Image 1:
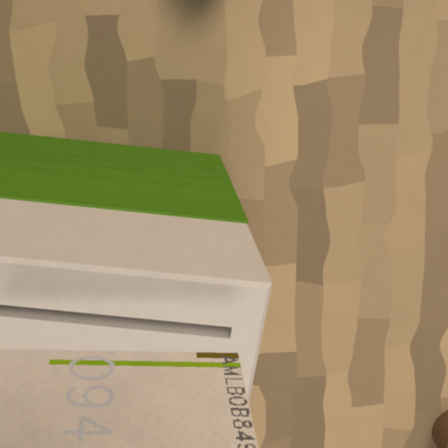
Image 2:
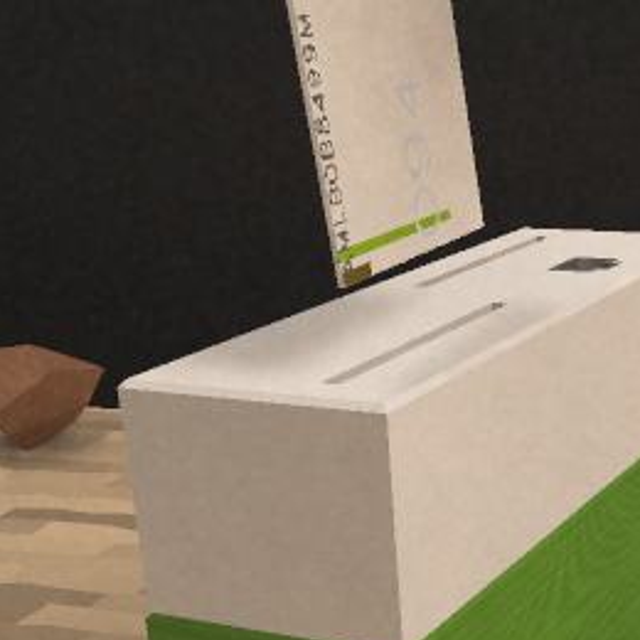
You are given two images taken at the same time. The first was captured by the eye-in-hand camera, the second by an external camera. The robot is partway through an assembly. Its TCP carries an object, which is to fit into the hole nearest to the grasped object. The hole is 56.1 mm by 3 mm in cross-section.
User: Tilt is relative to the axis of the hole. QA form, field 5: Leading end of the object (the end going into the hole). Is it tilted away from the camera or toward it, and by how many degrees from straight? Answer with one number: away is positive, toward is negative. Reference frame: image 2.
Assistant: -3°

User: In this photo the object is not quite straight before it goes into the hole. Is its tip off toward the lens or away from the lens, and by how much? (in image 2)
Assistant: Toward the lens, 3°

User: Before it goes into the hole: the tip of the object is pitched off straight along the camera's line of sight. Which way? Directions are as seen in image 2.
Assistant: Toward the lens

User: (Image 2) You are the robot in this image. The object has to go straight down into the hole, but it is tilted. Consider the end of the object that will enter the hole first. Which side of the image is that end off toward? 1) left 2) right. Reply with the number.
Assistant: 2

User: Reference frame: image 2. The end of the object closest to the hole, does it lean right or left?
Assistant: It leans right.
